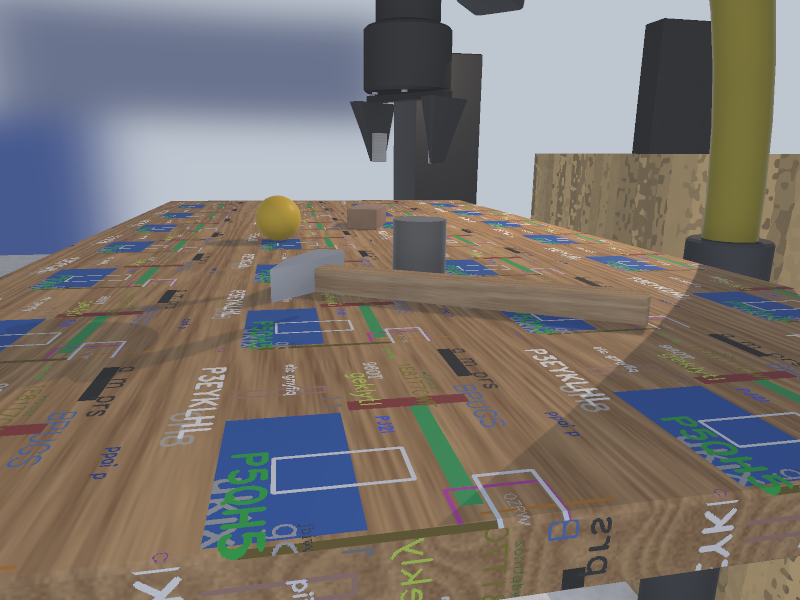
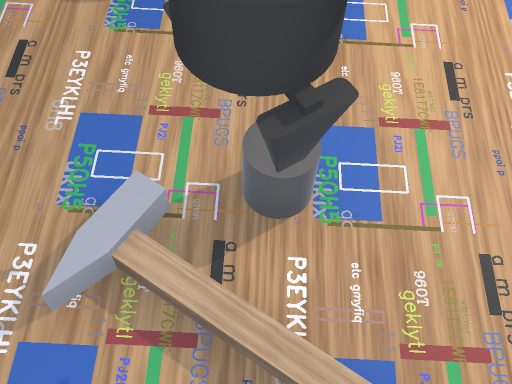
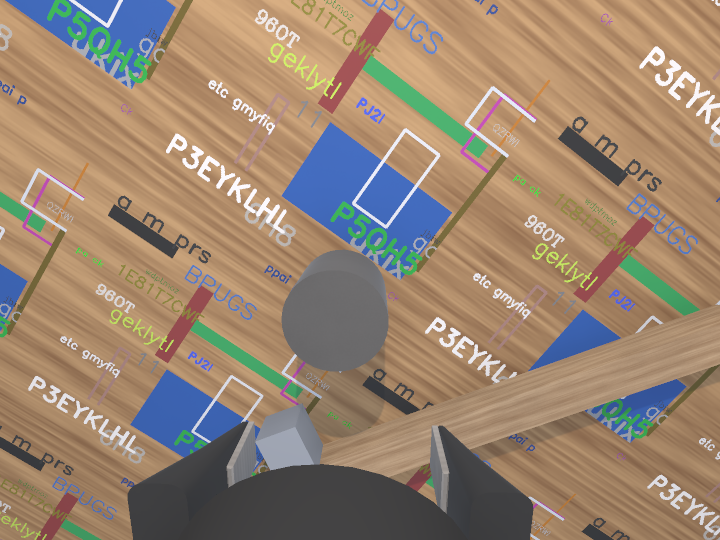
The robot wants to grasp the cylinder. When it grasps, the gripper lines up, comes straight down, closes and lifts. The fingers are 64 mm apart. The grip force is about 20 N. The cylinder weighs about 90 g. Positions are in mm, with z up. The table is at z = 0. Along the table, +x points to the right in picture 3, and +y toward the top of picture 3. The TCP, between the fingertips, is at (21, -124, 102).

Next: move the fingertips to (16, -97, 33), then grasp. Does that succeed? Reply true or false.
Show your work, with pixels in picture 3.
Open fingertips: (279, 312) and (404, 314)
Their height above the table: 33 mm
Way in: clear.
The fingers overlap it by 18 mm from their tips.
Width at the pads: 49 mm
Once gripped, the pads press on it head-on.
Weight: about 90 g
Center of mass: (339, 305), 2 mm horizontally from the middle of where it's gripped
The pads can hold that.
Answer: true

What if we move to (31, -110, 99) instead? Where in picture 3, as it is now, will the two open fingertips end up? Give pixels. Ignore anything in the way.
(281, 402) and (456, 406)

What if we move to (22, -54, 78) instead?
(264, 242) and (431, 244)

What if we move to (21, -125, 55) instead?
(282, 383) and (417, 385)

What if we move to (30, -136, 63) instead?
(298, 412) and (437, 415)

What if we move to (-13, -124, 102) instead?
(163, 439) and (335, 443)

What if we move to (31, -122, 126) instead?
(266, 487) and (473, 492)

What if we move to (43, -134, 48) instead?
(329, 392) and (459, 394)

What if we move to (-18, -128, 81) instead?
(177, 419) and (329, 422)
